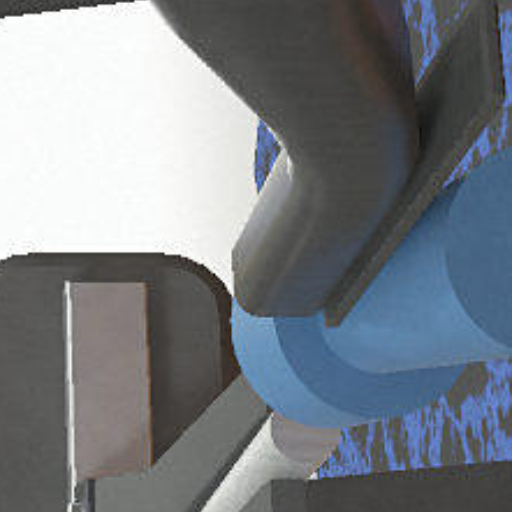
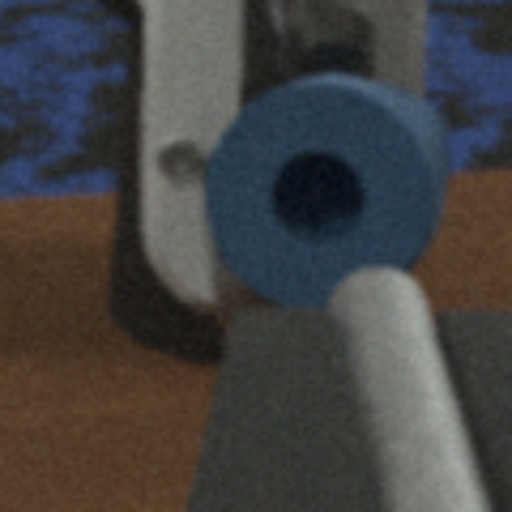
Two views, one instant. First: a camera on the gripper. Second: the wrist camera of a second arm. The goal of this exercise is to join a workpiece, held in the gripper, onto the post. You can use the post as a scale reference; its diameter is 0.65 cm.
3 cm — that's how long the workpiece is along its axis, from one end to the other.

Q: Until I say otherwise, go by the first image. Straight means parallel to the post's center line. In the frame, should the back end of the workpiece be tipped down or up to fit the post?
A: up
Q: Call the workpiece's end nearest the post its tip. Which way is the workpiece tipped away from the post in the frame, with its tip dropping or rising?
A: rising
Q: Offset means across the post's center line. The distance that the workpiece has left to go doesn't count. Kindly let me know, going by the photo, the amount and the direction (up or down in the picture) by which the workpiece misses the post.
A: Up, 2.8 mm
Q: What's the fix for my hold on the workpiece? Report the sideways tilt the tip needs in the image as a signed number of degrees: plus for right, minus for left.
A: 10°
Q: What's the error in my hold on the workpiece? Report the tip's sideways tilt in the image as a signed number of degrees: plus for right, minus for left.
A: -10°
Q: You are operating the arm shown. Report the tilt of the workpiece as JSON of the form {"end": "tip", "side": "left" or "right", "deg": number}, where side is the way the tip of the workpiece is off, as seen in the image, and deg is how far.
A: {"end": "tip", "side": "left", "deg": 10}
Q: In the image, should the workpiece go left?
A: No
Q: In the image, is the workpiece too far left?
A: Yes
